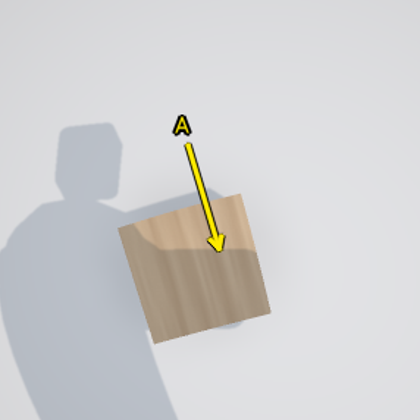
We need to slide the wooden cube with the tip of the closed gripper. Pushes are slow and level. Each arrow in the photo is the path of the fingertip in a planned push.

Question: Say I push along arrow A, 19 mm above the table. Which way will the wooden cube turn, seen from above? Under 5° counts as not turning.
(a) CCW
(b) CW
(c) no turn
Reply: b
